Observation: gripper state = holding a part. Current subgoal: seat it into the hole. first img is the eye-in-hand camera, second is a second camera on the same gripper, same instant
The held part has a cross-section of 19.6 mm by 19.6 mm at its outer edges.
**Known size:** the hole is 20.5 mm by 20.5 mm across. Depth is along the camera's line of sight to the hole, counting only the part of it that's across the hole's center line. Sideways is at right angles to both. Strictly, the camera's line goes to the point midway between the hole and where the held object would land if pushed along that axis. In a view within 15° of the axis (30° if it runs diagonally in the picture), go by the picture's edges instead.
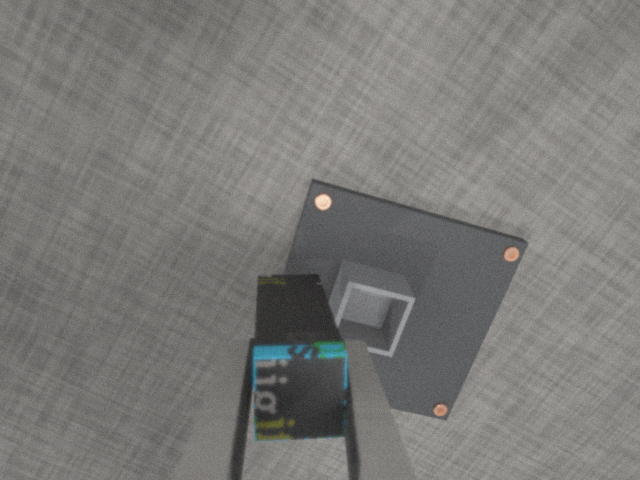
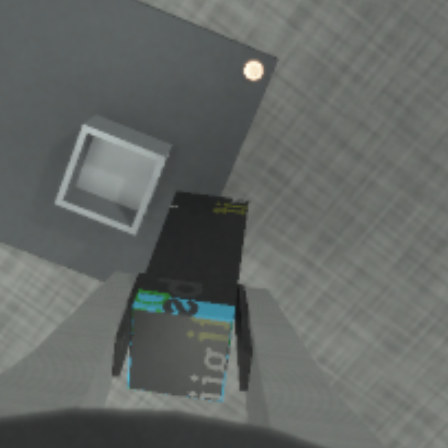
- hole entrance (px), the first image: [371, 320]
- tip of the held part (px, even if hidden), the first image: [288, 302]
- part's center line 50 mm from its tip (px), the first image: [297, 373]
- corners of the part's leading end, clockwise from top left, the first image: [259, 275], [317, 274], [316, 329], [259, 330]
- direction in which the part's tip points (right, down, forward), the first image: [-0.10, -0.21, 0.97]
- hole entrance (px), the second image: [109, 180]
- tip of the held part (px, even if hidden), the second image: [208, 228]
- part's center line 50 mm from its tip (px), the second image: [186, 324]
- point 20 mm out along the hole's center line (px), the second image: [96, 198]
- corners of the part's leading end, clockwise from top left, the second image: [177, 191], [247, 201], [239, 263], [171, 254]
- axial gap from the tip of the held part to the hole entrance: 4.1 mm
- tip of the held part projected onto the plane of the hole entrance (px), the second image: [209, 223]
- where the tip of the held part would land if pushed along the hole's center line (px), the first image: [288, 297]
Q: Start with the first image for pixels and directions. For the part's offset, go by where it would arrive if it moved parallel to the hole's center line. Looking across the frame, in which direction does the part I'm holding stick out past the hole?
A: To the left.
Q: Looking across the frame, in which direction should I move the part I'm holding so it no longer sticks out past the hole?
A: To the right.
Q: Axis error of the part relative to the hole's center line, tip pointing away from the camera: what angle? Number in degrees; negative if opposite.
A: 8
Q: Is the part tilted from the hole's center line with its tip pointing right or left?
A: left
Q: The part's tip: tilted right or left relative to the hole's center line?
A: left
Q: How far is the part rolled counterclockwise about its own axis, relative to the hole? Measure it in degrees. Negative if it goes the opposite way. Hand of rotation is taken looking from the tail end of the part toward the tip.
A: 15
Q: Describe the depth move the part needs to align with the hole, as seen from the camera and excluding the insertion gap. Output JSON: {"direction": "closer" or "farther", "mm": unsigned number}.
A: {"direction": "farther", "mm": 13.7}
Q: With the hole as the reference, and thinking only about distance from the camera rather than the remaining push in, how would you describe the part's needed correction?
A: Further from the camera
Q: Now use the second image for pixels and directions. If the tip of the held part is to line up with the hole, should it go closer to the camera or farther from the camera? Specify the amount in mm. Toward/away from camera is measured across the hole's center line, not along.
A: closer, 0.7 mm
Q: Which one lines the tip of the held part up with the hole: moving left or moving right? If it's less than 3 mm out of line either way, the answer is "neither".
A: left
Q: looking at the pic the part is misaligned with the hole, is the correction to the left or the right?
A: to the left
